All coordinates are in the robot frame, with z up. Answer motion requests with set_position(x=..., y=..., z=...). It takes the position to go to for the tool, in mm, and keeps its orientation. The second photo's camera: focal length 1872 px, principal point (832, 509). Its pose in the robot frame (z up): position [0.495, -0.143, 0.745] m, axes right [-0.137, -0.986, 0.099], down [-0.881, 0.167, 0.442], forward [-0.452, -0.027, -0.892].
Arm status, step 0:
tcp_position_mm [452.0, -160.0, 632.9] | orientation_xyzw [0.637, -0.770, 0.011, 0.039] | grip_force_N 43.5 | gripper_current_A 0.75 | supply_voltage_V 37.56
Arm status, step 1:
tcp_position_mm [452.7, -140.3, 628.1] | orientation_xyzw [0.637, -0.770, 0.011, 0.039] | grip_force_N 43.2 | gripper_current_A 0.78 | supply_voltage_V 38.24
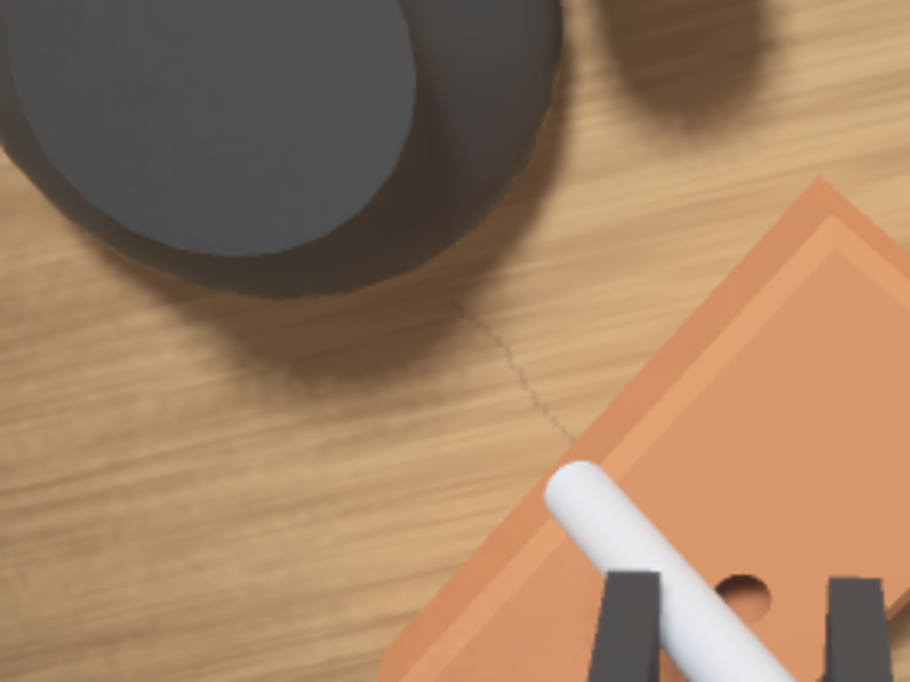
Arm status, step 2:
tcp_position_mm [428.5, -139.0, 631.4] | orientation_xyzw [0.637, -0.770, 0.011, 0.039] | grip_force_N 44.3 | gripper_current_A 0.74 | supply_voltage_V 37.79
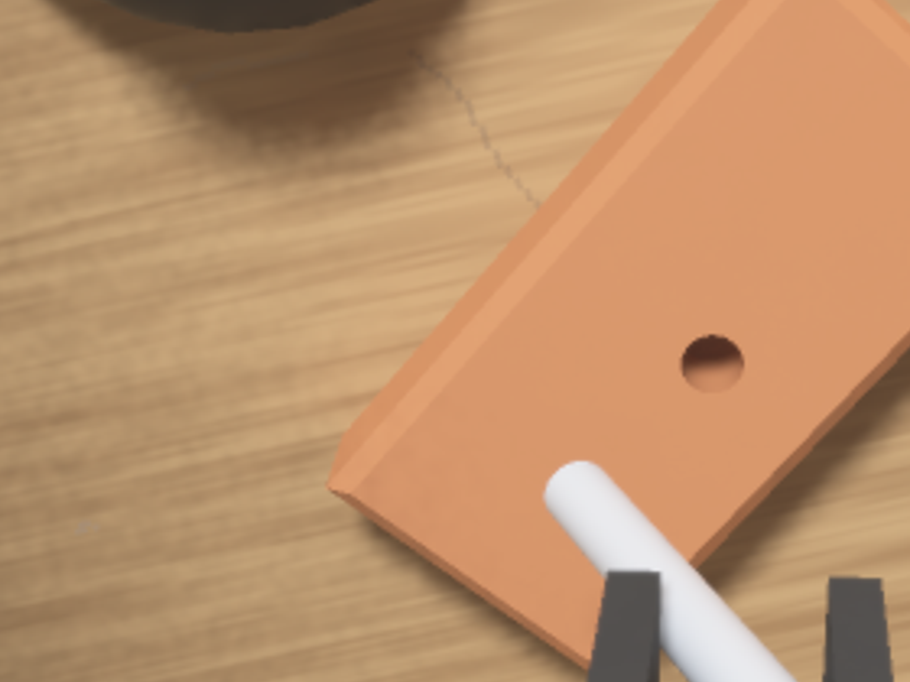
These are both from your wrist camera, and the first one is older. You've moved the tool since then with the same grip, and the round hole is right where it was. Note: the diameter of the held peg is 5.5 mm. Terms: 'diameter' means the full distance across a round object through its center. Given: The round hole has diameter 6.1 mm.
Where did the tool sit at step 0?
[452.0, -160.0, 632.9]
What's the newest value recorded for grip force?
44.3 N
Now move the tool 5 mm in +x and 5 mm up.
set_position(x=433.5, y=-139.0, z=636.4)
